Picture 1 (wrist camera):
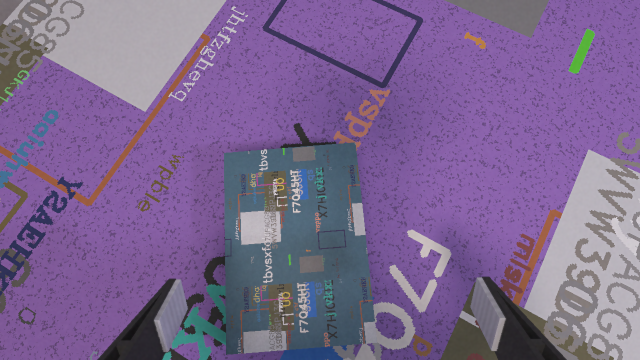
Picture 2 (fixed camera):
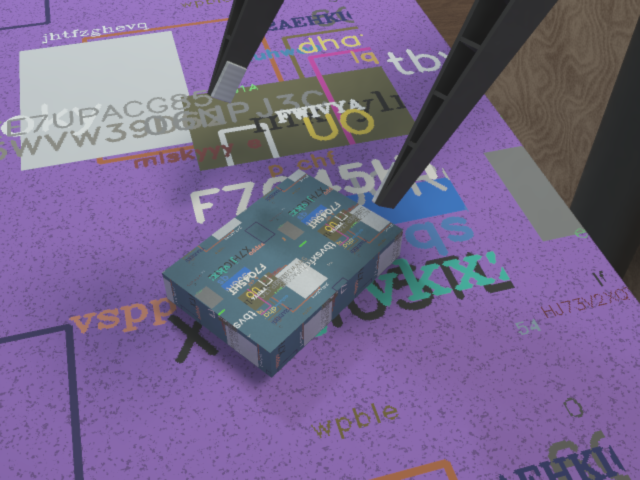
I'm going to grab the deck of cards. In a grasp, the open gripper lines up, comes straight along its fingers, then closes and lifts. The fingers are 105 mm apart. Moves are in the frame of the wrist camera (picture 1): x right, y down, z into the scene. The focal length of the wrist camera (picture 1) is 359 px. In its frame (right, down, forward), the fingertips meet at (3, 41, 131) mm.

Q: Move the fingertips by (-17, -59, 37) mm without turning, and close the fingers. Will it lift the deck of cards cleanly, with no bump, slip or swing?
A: No.

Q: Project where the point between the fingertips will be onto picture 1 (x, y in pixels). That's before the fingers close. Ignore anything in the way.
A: (289, 142)

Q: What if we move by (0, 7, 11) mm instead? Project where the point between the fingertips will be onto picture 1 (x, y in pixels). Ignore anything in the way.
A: (327, 302)

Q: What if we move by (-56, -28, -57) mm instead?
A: (63, 241)
